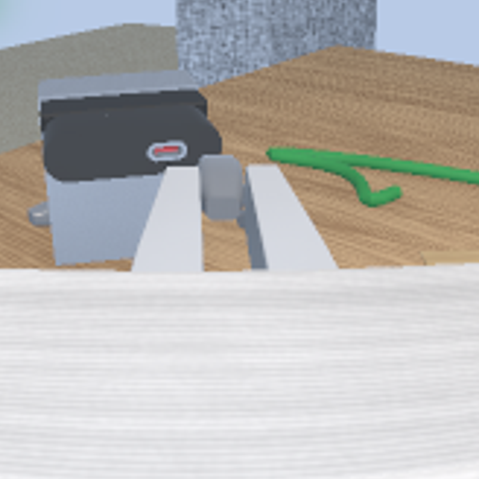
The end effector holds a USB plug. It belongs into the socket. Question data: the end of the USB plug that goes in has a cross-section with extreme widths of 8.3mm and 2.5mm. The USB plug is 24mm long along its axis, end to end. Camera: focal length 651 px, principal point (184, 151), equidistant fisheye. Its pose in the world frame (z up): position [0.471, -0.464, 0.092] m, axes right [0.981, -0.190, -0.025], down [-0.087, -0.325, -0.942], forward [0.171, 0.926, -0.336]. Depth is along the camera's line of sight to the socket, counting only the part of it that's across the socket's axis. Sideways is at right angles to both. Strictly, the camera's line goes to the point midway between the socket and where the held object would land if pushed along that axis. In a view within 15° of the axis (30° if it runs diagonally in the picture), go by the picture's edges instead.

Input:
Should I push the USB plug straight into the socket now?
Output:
Not yet. Swing the USB plug's rear end 12° right, pivoting on its leading end. Shift the USB plug 10.0 mm left and 2.0 mm farther from the camera. Then push it straight in.
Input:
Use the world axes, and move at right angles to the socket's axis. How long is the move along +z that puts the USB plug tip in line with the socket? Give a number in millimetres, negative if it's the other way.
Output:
-6.4
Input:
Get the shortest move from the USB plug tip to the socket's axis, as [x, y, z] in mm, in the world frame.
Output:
[-7.9, 0.0, -6.4]
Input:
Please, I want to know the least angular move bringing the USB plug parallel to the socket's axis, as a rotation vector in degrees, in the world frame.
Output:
[-5, 0, 11]
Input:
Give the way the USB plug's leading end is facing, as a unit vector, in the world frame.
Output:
[0.19, 0.98, 0.08]
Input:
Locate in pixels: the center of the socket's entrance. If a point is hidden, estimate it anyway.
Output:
(167, 151)
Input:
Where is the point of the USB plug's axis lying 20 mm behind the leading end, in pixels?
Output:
(221, 198)
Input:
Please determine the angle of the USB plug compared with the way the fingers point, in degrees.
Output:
0°
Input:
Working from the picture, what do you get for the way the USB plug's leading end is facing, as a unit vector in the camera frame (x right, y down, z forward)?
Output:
[0.00, -0.41, 0.91]
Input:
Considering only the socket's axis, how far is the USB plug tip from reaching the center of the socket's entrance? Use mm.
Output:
26.8 mm
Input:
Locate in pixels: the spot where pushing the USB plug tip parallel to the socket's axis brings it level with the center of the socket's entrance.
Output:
(194, 127)
